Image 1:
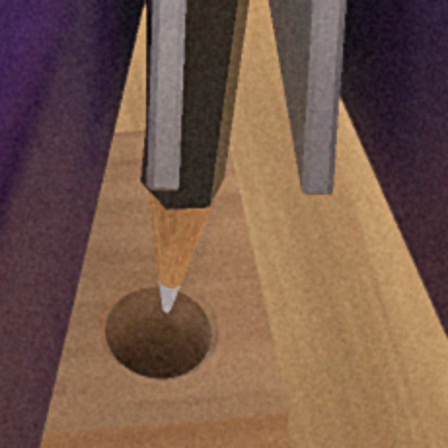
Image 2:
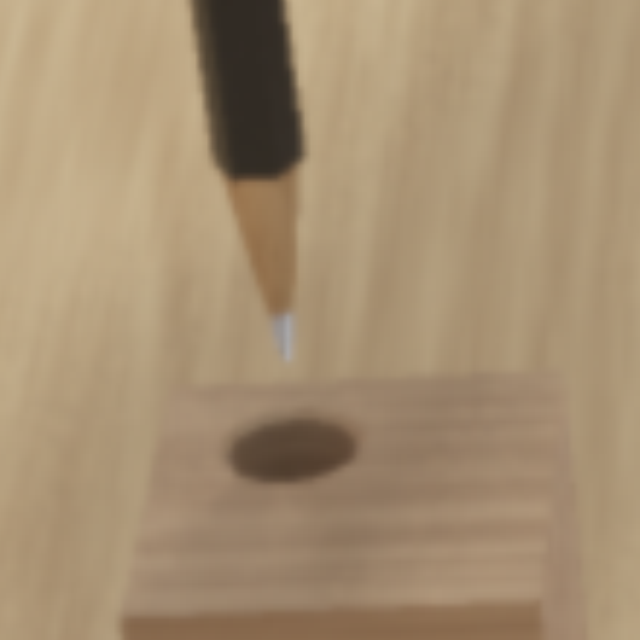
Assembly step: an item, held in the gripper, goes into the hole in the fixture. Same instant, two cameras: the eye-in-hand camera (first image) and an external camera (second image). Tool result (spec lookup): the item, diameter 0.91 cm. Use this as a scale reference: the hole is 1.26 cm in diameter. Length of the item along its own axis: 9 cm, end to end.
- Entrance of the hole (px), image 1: (158, 327)
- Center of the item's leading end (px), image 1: (166, 308)
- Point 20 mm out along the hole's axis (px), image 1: (168, 217)
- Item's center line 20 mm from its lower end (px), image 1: (181, 190)
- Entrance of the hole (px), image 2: (291, 445)
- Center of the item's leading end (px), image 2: (286, 358)
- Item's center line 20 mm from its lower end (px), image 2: (261, 175)
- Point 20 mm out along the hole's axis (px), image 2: (272, 261)
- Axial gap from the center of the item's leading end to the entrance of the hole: 7.8 mm
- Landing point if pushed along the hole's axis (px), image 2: (294, 429)
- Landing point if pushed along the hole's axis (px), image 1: (163, 350)

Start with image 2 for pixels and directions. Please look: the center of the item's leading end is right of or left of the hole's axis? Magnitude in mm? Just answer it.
0.4 mm right

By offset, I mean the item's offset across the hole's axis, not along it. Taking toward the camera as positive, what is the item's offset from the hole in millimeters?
-3.0 mm

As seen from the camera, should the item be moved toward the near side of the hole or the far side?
near

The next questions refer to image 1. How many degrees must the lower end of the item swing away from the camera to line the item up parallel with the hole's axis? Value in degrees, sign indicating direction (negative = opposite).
1

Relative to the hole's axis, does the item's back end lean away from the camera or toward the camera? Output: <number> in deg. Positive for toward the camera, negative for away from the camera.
-1
